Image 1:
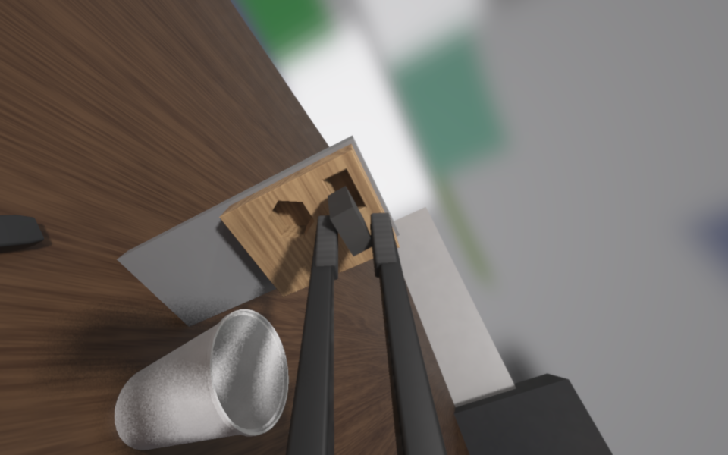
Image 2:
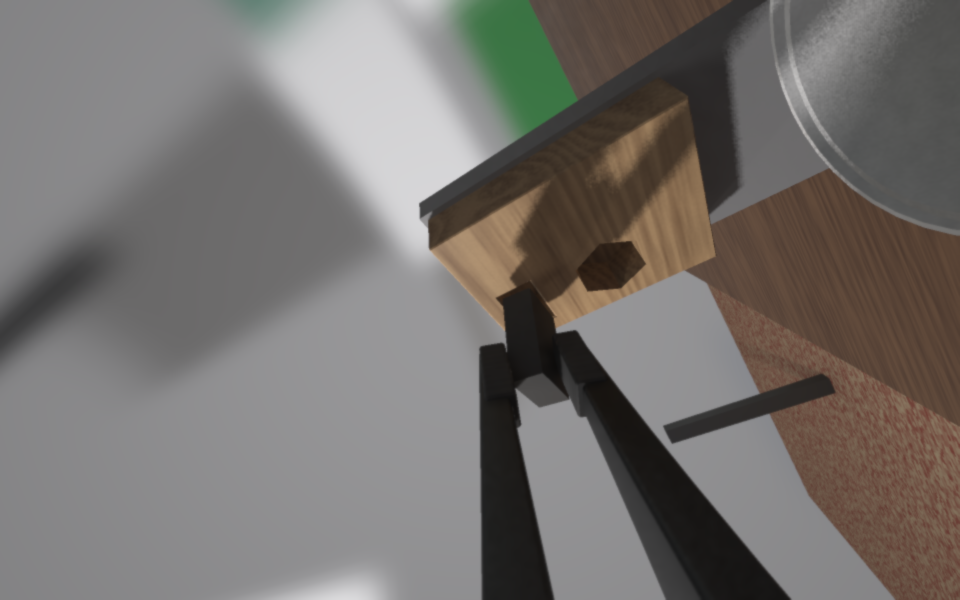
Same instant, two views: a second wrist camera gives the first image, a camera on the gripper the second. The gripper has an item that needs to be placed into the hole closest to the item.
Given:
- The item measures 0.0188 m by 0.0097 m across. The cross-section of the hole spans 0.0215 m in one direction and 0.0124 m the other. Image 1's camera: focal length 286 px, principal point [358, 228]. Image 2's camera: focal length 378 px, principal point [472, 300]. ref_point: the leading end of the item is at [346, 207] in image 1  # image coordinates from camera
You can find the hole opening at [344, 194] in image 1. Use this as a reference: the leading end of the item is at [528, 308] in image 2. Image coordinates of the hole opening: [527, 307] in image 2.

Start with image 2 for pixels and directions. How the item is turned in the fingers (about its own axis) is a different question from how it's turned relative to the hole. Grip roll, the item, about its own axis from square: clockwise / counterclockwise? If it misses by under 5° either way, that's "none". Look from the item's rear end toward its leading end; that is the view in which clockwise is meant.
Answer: counterclockwise

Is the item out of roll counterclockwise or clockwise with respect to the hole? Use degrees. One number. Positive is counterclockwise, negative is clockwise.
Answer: 1

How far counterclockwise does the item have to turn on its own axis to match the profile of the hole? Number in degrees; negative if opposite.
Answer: -1

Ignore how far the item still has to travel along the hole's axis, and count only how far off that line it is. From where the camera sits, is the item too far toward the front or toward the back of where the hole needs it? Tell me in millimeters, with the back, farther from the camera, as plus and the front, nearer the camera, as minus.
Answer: -4.8 mm

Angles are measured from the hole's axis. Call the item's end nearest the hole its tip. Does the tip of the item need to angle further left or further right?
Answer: Further left
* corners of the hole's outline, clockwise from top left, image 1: [322, 180], [345, 169], [365, 207], [343, 217]
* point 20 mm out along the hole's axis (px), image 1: [344, 210]
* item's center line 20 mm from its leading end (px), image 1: [350, 222]
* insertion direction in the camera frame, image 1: [-0.04, -0.46, 0.89]
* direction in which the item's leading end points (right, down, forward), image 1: [-0.13, -0.39, 0.91]
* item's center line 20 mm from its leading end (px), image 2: [536, 360]
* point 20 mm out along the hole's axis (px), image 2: [540, 353]
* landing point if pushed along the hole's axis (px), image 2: [525, 298]
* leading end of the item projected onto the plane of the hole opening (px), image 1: [346, 203]
